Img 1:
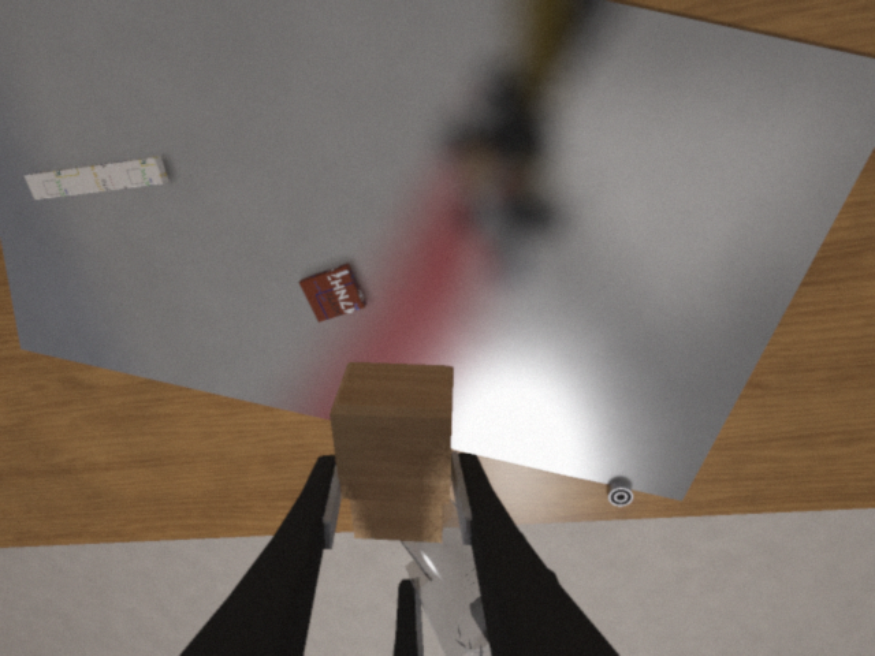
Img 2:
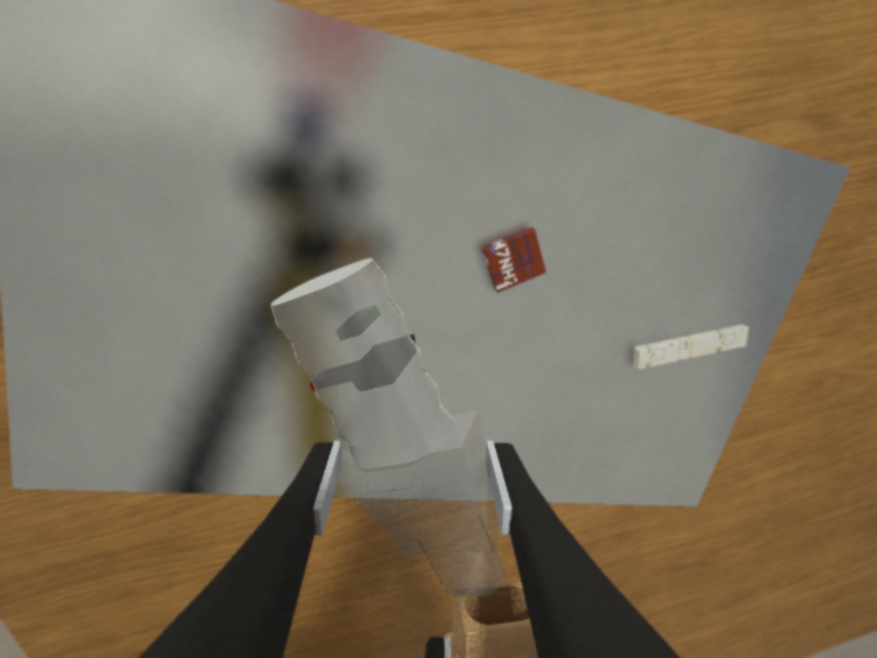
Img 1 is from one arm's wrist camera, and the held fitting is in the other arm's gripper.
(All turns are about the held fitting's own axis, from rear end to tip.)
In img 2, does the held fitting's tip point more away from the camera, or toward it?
Away

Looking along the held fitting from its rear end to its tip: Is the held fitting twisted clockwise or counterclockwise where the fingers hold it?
Clockwise

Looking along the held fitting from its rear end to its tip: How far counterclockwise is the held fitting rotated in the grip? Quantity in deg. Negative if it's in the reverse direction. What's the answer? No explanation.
-22

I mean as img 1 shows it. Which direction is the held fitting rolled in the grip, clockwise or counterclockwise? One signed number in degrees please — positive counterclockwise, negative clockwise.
22
